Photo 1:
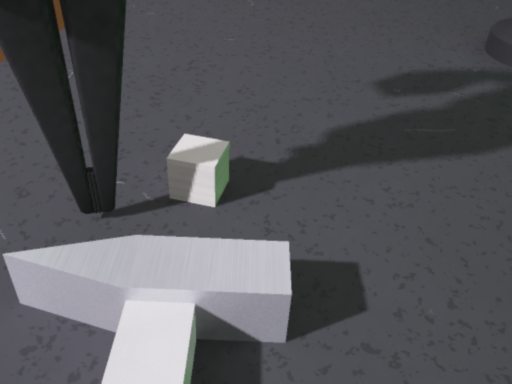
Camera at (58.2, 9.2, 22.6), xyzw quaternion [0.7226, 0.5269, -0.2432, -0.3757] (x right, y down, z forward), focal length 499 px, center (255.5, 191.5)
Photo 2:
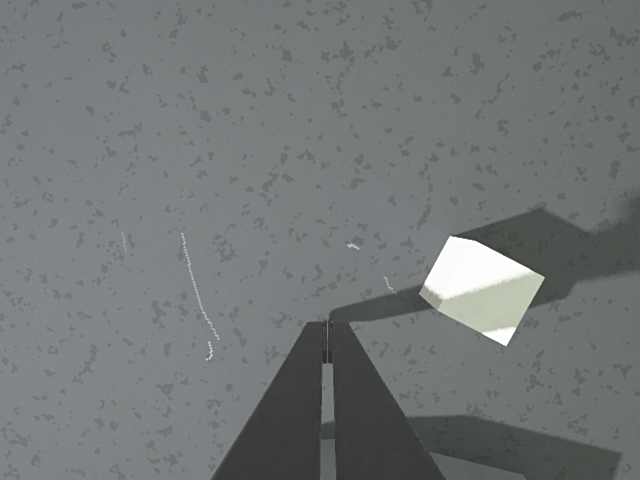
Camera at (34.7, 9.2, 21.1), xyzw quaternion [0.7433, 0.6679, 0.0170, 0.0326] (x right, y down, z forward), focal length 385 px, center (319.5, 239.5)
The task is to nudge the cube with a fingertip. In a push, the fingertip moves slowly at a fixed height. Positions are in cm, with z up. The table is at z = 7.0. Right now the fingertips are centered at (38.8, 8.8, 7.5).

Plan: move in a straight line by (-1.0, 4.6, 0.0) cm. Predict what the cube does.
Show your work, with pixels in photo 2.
The push goes from (327, 326) to (453, 287).
In photo 2, it goes mostly right.
The center of mass is at (475, 286). Projected to the push's height, it's at (468, 282).
The push's line passes through the center of mass.
Pushing right, through the center of mass, slides it with almost no turn.
Answer: It slides along with almost no turn.
